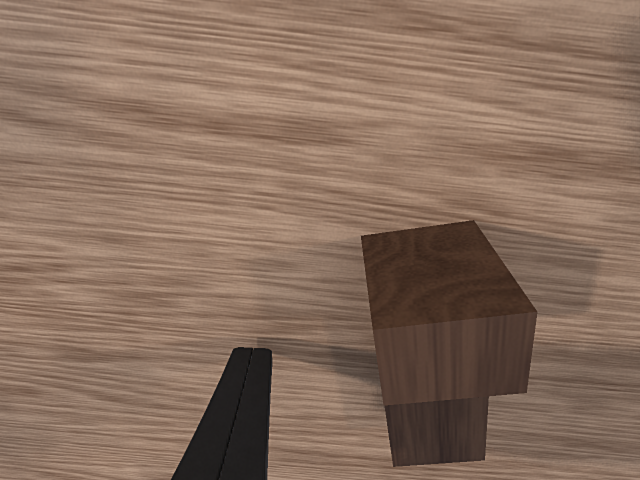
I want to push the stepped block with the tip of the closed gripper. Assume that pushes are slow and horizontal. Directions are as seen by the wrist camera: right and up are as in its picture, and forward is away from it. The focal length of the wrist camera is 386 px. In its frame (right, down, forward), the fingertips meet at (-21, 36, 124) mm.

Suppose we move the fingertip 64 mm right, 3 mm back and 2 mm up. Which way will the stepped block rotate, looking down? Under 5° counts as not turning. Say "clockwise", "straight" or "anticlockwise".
anticlockwise

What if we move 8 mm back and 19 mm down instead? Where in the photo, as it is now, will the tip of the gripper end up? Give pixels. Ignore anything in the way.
(249, 425)

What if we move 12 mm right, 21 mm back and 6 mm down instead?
(285, 398)
